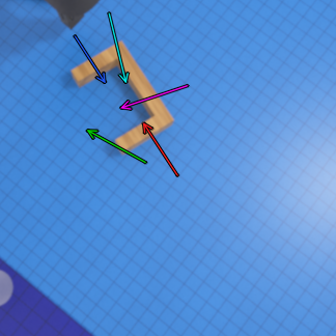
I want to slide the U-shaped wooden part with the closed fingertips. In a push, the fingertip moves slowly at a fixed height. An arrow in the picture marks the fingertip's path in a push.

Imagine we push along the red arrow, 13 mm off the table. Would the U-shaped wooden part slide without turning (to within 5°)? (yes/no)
yes
